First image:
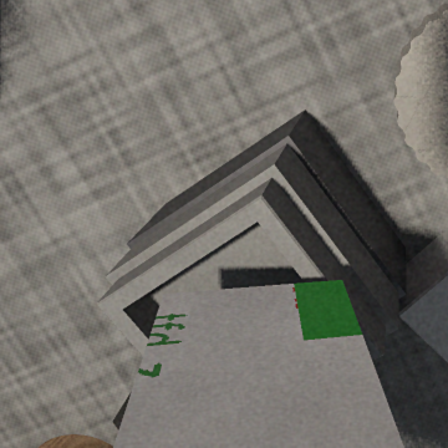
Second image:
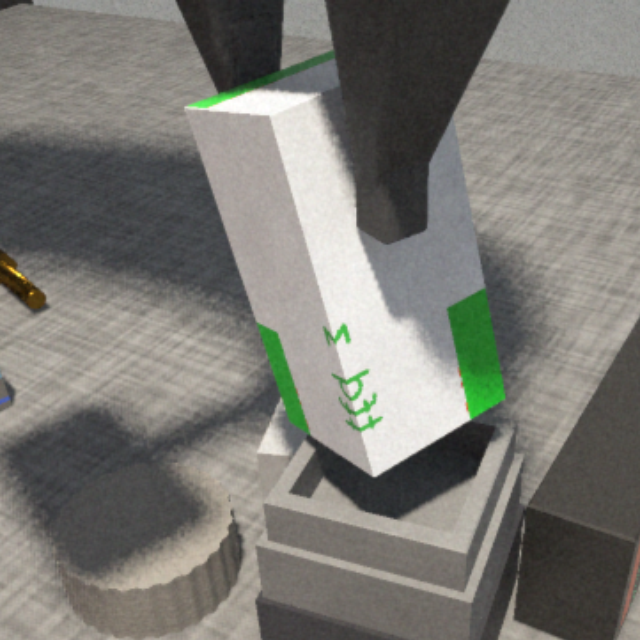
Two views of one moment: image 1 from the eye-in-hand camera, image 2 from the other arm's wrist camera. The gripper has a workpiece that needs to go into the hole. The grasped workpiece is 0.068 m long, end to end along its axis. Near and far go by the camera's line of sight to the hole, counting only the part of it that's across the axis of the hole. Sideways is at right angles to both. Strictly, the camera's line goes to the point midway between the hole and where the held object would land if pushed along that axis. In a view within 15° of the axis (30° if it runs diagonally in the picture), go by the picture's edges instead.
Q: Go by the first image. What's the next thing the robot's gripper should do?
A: Tilt the workpiece's back end 9° left and 10° away from the camera, pivoting on its tip. Twist it 35° counterclockwise, as seen from its back end. Move the workpiece 0.58 cm left and 0.11 cm toward the camera. Then slide it straight in.

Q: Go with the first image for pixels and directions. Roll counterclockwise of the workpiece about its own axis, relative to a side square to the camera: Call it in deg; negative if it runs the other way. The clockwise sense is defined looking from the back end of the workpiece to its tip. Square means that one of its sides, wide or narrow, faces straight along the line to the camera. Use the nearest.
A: 1

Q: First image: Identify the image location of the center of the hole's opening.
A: [241, 330]

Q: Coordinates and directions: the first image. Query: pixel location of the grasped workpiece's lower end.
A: [258, 367]

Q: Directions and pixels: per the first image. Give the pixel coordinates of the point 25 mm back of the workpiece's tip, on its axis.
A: [260, 443]

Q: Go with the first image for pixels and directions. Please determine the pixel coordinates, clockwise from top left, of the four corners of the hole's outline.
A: [122, 309], [257, 221], [358, 350], [226, 429]

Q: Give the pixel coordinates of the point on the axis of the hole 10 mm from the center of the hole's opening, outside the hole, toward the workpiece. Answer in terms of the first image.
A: [229, 358]

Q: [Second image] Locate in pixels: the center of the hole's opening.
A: [395, 458]

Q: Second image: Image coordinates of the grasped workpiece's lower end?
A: [393, 411]

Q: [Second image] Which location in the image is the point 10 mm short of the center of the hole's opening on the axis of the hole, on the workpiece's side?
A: [395, 420]

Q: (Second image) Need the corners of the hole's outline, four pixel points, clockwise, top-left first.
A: [349, 396], [496, 426], [452, 533], [288, 493]

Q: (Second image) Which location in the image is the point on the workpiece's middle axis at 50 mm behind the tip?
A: [332, 178]

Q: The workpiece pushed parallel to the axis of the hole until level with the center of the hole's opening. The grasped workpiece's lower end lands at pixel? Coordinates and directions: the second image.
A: [393, 440]

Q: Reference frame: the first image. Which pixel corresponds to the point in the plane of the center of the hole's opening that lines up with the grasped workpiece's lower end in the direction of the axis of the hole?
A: [266, 344]

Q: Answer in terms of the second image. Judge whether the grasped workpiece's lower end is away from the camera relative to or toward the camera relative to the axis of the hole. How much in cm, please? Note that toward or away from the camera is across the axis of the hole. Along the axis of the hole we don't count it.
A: Away, 0.59 cm

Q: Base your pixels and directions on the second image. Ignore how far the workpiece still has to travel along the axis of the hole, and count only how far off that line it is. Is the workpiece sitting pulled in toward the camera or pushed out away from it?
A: Pushed out away from the camera, 5.9 mm.
